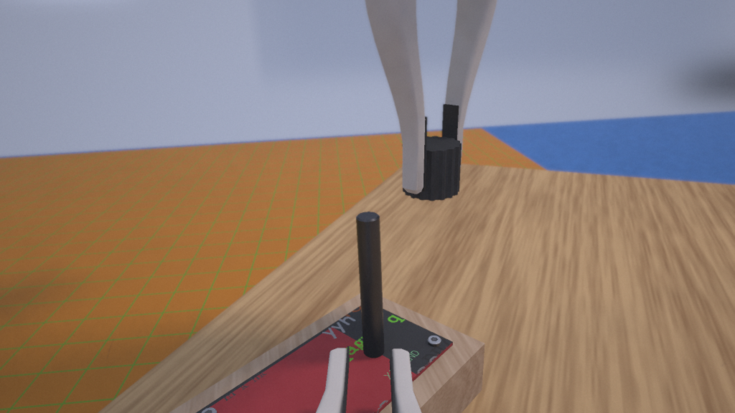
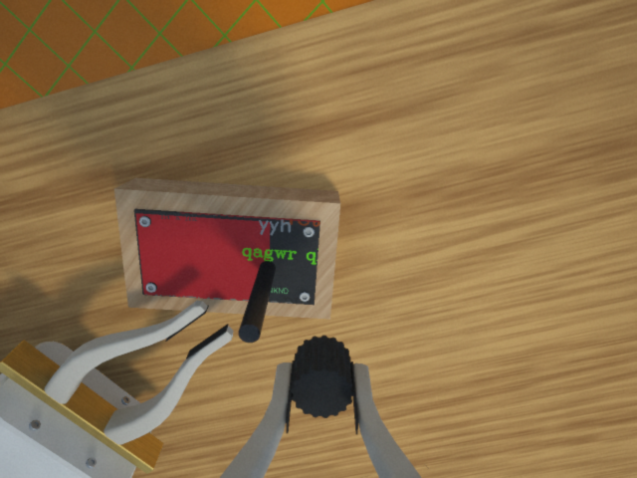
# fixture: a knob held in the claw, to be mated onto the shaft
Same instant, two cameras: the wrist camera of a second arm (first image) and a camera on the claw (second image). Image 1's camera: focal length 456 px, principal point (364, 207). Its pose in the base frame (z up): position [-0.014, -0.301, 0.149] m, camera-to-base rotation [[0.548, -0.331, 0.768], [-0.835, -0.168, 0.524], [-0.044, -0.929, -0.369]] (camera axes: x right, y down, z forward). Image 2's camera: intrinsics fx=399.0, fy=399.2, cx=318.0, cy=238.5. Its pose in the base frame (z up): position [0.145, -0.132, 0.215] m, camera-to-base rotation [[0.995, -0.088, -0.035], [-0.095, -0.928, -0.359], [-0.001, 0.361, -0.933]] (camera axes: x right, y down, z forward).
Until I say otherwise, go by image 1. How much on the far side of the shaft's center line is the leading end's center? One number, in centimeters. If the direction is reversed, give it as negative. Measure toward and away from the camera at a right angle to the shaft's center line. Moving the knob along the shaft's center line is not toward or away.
1.78

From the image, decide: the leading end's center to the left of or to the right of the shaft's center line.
Right

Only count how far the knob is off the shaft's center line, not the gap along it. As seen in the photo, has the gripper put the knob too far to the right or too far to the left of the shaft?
It has put it too far to the right.

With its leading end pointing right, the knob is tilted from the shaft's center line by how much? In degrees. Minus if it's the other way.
-0.5
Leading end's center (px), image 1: (430, 190)
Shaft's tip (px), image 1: (367, 215)
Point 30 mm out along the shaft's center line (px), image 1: (363, 131)
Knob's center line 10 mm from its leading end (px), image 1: (431, 165)
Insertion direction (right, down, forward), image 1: [0.04, 0.93, 0.37]
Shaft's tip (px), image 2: (249, 334)
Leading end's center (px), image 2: (322, 358)
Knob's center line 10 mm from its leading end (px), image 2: (322, 376)
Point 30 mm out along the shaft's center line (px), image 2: (233, 391)
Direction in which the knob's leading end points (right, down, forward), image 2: [0.02, -0.38, 0.92]
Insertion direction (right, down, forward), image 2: [0.00, -0.36, 0.93]
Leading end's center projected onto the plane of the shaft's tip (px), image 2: (322, 354)
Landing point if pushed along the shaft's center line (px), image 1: (430, 196)
